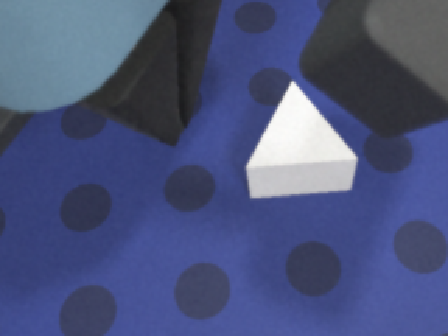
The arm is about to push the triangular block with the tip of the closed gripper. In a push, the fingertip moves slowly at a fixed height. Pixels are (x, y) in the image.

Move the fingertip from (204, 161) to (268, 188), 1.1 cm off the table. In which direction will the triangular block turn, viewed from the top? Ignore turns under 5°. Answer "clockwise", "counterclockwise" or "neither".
counterclockwise
